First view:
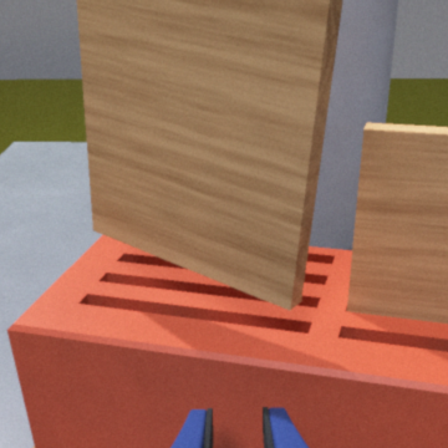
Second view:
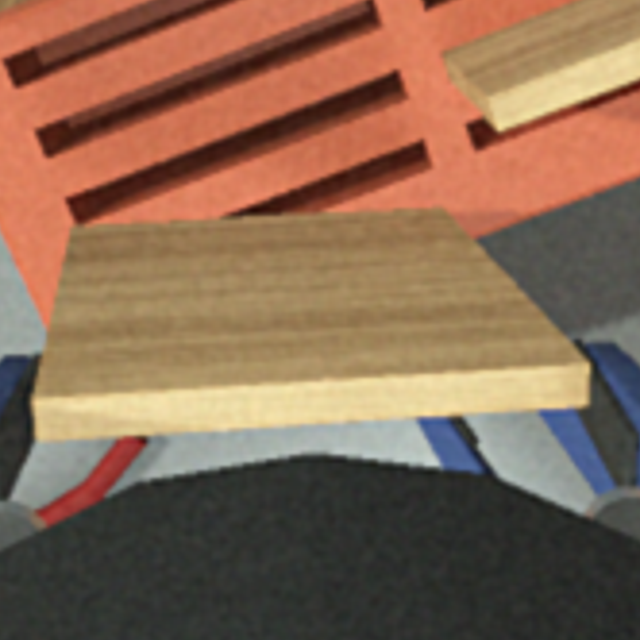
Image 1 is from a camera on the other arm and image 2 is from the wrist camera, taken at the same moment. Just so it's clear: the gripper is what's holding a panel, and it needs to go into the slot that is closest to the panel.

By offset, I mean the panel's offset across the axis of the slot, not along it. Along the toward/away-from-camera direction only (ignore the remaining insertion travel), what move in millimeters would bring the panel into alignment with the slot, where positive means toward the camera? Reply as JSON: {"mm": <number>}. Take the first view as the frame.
{"mm": 1.2}
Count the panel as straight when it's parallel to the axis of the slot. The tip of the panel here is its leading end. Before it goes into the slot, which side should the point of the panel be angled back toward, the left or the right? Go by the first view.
It should be angled back toward the right.
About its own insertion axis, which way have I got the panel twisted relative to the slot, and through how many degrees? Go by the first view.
Clockwise, through 20 degrees.
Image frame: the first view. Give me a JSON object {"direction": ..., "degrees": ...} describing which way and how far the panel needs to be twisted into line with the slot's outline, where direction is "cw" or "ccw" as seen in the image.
{"direction": "ccw", "degrees": 20}
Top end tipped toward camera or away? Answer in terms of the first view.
toward
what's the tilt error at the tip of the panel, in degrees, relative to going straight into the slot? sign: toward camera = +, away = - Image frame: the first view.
-3°
